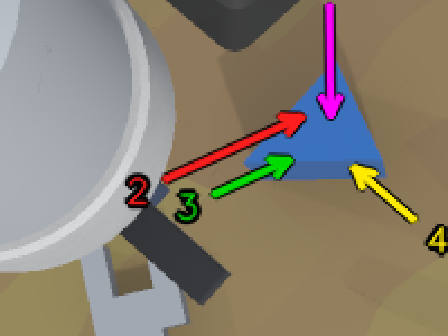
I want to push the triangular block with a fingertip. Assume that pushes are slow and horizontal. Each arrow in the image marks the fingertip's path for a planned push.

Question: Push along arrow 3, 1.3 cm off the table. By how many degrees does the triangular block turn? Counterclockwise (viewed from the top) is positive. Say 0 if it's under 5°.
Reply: 0
